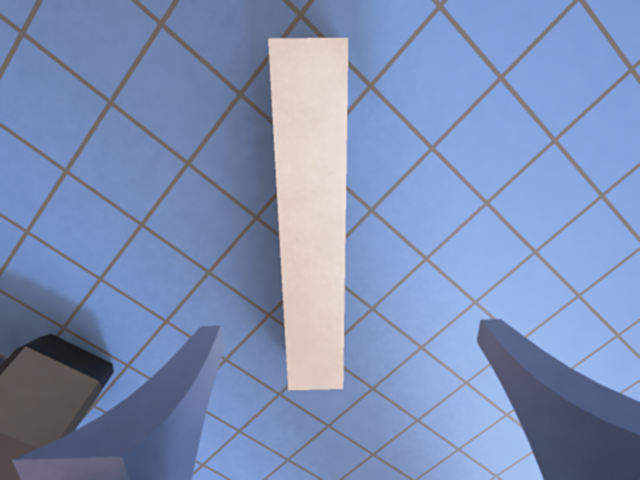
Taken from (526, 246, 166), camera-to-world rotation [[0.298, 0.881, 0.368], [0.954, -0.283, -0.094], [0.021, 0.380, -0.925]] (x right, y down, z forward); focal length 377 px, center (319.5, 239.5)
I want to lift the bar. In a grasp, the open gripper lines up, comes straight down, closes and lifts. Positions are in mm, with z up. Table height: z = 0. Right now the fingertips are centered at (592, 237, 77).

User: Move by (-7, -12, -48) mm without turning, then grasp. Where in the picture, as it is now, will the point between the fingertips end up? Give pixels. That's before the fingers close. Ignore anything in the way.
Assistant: (306, 252)

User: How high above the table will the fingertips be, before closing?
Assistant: 29 mm

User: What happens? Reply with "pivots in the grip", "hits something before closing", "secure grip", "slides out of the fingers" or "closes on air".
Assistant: closes on air

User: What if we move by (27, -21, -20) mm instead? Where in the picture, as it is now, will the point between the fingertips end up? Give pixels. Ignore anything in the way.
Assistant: (309, 372)

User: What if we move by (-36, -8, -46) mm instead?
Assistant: (292, 183)

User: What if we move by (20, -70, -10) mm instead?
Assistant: (170, 414)

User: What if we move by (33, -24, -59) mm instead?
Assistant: (307, 326)
